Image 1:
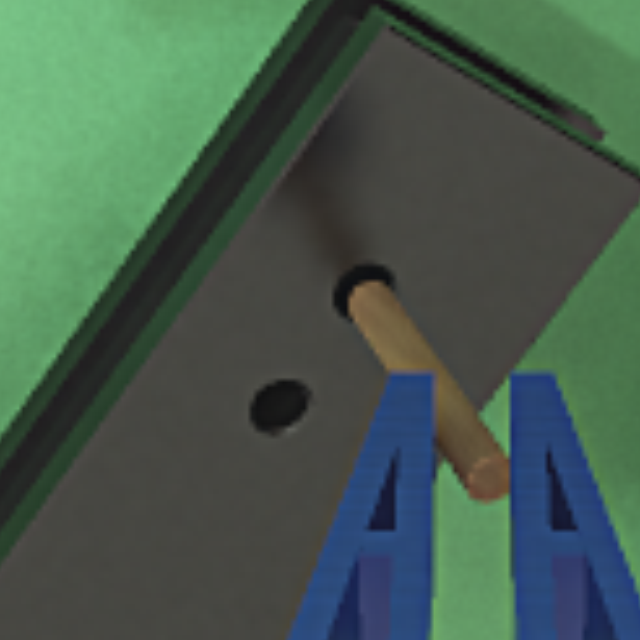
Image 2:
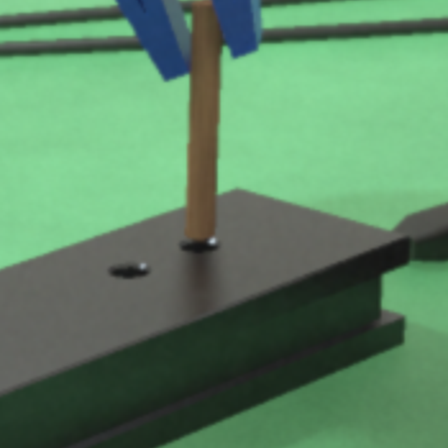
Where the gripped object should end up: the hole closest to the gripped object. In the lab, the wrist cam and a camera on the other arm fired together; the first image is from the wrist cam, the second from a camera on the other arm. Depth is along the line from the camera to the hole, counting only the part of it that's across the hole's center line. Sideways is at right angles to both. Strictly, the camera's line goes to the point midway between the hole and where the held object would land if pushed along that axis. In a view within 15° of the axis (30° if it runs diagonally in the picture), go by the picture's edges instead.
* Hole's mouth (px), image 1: (365, 292)
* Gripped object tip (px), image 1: (370, 301)
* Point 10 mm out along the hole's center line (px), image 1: (394, 343)
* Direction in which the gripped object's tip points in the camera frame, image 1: [-0.34, -0.38, 0.86]
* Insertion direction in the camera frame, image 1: [-0.32, -0.43, 0.84]
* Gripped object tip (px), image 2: (200, 235)
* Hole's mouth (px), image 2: (199, 245)
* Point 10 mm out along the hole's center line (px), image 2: (200, 182)
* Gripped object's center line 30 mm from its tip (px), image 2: (206, 37)
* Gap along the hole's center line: 1.6 mm
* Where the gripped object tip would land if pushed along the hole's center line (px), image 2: (199, 245)
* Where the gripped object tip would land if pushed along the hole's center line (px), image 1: (365, 294)
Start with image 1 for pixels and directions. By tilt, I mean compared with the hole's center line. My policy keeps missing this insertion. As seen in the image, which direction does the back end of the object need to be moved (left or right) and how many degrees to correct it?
Left, 2 degrees
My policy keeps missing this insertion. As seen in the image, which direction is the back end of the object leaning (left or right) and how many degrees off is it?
Right, 2 degrees
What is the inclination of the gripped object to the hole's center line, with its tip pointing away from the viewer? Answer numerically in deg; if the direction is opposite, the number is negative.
3
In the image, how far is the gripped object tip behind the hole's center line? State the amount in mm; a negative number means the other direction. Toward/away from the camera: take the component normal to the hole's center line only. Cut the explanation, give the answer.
0.1
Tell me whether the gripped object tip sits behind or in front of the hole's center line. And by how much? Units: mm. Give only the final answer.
Behind, 0.1 mm
